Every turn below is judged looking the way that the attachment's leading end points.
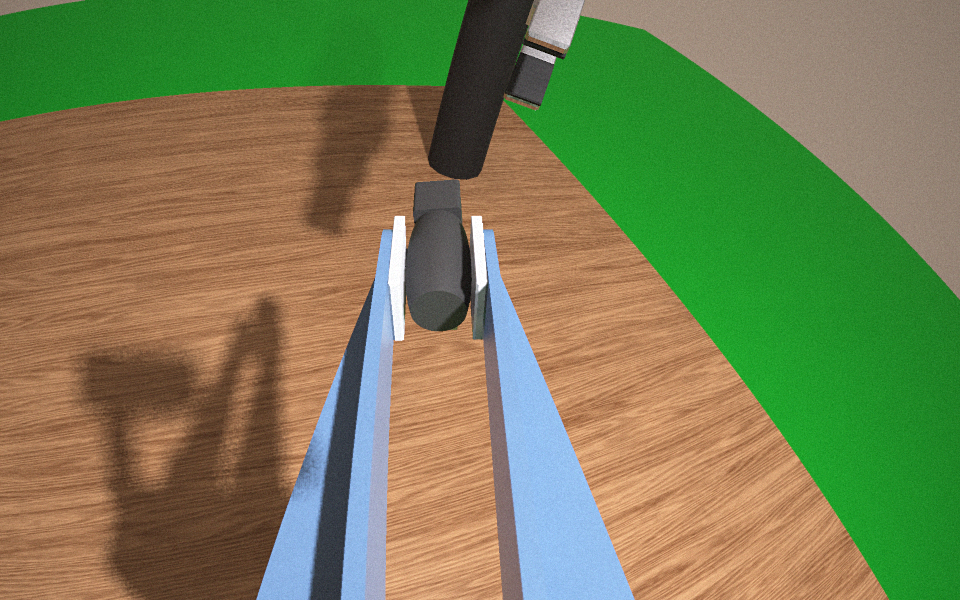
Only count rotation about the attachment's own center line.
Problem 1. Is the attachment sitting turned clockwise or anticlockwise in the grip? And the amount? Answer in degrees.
anticlockwise, 5°

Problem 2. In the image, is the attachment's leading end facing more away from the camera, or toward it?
away
